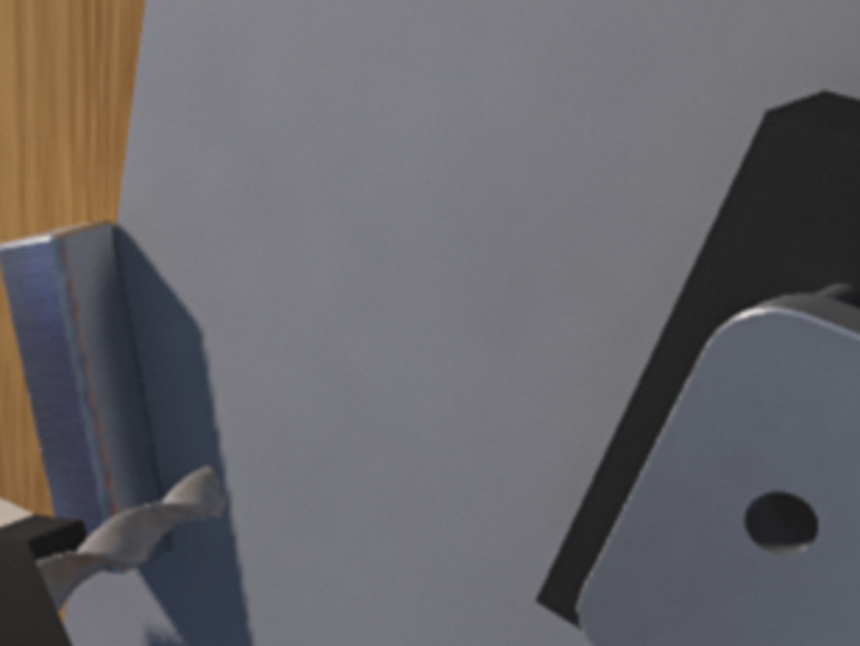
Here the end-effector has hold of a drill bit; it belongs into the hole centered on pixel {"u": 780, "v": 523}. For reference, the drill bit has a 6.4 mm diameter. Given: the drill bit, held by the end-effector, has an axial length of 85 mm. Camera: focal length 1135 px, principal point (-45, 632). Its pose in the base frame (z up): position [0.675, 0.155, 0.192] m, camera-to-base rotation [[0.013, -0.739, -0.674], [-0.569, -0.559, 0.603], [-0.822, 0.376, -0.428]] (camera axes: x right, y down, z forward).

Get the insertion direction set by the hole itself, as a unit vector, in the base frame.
[0.00, 0.00, -1.00]

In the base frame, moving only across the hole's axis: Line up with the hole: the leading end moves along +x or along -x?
-x

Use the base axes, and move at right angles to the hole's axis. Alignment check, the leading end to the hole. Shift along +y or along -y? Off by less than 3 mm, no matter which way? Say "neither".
-y

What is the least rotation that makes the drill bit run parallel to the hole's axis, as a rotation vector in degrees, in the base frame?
[-10, -5, 0]

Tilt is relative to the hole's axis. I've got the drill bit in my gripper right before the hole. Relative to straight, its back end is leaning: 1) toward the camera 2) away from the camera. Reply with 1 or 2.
1

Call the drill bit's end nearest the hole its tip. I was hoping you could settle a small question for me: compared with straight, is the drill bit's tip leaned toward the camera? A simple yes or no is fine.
No

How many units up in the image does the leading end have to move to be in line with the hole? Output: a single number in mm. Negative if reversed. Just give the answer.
-37.0

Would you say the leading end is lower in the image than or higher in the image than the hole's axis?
Higher

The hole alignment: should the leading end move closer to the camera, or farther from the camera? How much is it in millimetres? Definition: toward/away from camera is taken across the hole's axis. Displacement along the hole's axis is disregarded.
Closer, 17.9 mm

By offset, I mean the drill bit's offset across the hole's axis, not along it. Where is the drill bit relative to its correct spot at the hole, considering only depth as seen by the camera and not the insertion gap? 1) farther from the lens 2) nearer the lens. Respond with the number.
1

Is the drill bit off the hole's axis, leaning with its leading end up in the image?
Yes

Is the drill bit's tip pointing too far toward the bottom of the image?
No
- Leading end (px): (213, 490)
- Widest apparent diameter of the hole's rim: 75 px
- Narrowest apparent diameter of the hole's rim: 61 px
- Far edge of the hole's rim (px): (749, 535)
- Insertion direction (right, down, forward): [0.82, -0.38, 0.43]
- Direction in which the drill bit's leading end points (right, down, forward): [0.70, -0.40, 0.59]
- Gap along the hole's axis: 62.4 mm
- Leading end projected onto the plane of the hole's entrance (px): (521, 353)
